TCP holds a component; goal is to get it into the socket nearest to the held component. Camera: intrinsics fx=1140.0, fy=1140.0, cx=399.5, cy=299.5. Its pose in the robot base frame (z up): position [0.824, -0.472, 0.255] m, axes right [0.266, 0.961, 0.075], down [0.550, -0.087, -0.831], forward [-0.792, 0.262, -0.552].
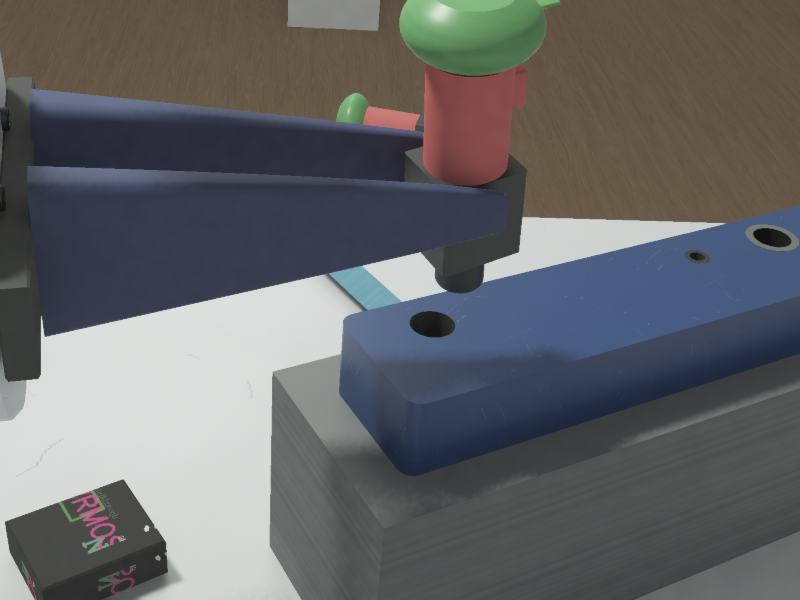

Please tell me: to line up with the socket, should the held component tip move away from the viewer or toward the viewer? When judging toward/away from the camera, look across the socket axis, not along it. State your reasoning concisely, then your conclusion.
Lower end at (459, 278), socket at (432, 324)
Gap along the axis ≈ 22.4 mm
Pushed straight in, it lands at (449, 354)
Its miss has a component of 27.8 px toward the viewer
Scale that way ≈ 2.28 px/mm
Offset = 27.8 / 2.28 = 12.2 mm
=> Away
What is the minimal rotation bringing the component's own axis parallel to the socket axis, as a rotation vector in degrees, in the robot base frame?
[-6, -6, 0]
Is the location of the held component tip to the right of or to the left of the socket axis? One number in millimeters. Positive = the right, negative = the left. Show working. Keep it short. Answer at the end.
Lower end at (459, 278), socket at (432, 324)
Gap along the axis ≈ 22.4 mm
Pushed straight in, it lands at (449, 354)
Its miss has a component of 20.7 px to the right
Scale that way ≈ 3.96 px/mm
Offset = 20.7 / 3.96 = 5.2 mm
=> 5.2
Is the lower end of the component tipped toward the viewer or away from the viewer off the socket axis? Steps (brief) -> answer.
If it were straight, the component would be seen about 58° from end-on
It's seen about 50° from end-on
Its top leans 58 - 50 = 8° toward the viewer, so its lower end points away from the viewer
=> Away
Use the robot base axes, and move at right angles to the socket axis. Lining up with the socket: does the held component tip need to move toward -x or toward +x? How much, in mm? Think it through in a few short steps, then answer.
Move to the right ≈ -5.2 mm, along [0.36, 0.93, 0.00]
Move away from the viewer ≈ 12.2 mm, along [-0.93, 0.36, 0.00]
x: -5.2 × 0.36 + 12.2 × -0.93 = -13.2 mm
=> -x, 13.2 mm
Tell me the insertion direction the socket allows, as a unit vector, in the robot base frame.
[0.00, 0.00, -1.00]
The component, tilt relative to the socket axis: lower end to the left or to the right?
Right
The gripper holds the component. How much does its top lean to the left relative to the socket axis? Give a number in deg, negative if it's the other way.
3
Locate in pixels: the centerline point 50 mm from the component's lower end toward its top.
(469, 93)
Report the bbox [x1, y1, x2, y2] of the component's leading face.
[436, 263, 482, 293]
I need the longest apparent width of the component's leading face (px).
46 px
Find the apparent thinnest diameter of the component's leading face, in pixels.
29 px
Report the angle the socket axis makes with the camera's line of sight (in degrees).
55 deg
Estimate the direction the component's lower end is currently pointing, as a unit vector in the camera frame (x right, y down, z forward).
[-0.01, 0.76, 0.65]
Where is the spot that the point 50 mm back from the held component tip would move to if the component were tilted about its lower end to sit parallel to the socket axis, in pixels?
(483, 81)
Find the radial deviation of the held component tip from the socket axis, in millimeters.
13.2 mm
